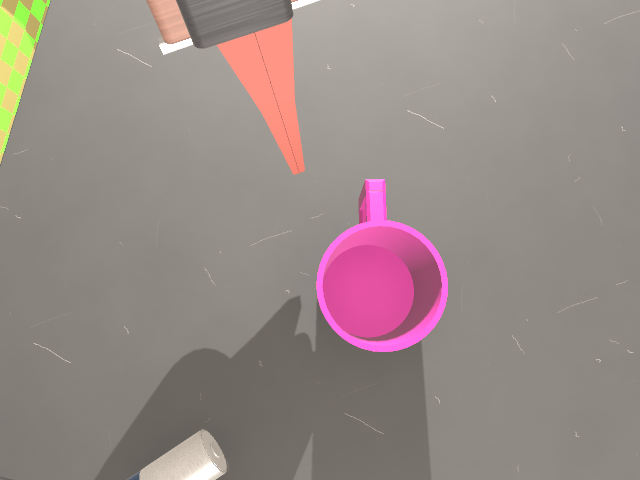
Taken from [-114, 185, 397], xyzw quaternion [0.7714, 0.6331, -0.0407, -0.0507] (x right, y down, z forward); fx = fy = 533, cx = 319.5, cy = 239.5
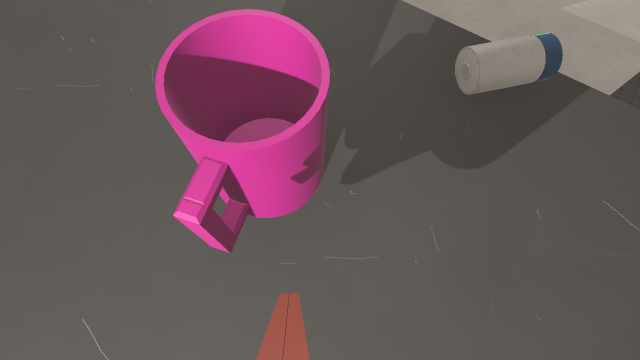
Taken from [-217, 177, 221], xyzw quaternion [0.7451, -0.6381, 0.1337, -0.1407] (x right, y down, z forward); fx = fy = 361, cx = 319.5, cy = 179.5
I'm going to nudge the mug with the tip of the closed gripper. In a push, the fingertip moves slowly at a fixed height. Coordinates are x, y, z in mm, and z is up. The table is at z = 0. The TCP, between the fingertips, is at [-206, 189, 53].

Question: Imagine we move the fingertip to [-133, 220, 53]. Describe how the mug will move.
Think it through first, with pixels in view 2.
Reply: The push goes from [289, 296] to [256, 142].
In view 2, it goes mostly up.
The center of mass is at [255, 143]. Projected to the push's height, it's at [252, 132].
The push's line passes through the center of mass.
Pushing up, through the center of mass, slides it with almost no turn.
Answer: It slides along with almost no turn.

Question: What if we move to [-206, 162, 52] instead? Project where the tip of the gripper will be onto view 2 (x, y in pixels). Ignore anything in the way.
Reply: [350, 306]

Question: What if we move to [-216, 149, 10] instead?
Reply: [363, 334]

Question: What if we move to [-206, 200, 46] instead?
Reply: [267, 294]

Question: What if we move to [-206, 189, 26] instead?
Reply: [292, 300]

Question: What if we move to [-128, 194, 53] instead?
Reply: [307, 141]

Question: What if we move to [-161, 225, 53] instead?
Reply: [233, 189]

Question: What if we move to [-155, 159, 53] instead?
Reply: [369, 199]
